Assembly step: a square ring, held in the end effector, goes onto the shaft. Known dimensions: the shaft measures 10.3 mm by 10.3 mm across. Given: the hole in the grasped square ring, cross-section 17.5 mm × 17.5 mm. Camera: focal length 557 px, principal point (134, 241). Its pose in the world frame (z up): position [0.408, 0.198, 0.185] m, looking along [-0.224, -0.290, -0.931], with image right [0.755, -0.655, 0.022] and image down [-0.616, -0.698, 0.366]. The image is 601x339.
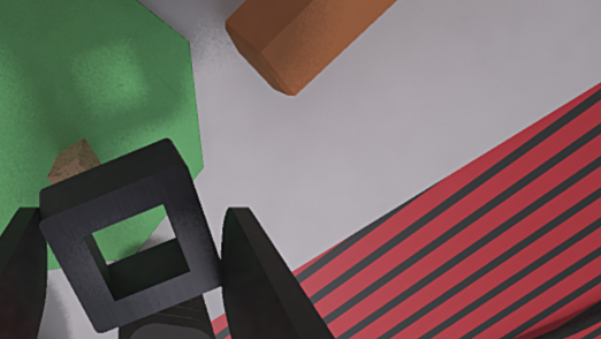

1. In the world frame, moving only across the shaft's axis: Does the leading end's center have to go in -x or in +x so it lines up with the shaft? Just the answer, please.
-x
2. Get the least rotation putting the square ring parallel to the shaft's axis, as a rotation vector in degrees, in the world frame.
[-11, 0, 0]
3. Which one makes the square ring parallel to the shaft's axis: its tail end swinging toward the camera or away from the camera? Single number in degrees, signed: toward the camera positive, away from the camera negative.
7
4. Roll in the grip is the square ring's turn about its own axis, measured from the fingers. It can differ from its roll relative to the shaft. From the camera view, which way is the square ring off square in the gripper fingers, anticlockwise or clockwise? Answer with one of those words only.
anticlockwise
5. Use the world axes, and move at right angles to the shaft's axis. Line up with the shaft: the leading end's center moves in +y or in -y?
+y
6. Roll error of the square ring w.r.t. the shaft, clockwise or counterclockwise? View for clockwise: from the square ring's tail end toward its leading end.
Clockwise
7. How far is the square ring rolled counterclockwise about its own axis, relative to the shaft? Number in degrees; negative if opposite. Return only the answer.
-10
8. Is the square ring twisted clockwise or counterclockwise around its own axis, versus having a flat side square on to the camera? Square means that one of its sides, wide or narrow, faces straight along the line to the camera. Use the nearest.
Counterclockwise
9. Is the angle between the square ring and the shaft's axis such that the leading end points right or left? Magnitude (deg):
Left, 8 deg
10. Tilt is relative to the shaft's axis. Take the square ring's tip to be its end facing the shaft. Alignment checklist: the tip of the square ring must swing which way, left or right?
right
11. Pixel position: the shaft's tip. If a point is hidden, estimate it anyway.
(72, 183)
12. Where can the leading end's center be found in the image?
(128, 221)
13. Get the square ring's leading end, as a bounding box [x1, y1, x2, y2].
[36, 135, 210, 296]
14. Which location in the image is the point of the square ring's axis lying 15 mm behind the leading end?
(138, 254)
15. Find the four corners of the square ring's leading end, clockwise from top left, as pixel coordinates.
(36, 190), (170, 135), (210, 249), (92, 296)
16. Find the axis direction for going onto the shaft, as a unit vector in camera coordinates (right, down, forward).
[-0.02, -0.37, 0.93]
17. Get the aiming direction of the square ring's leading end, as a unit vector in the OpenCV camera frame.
[-0.15, -0.49, 0.86]
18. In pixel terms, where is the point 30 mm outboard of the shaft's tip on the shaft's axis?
(62, 218)
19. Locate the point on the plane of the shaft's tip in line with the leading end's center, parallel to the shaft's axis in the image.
(126, 183)
